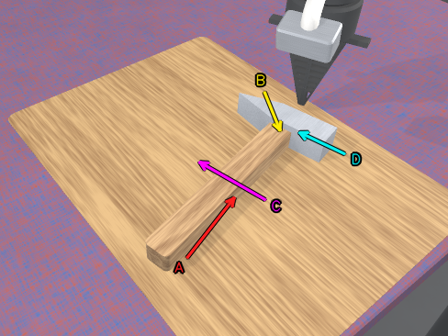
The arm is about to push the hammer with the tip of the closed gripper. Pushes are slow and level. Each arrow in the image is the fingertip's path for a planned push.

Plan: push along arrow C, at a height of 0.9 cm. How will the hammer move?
It slides, and turns clockwise by about 35° (seen from above).
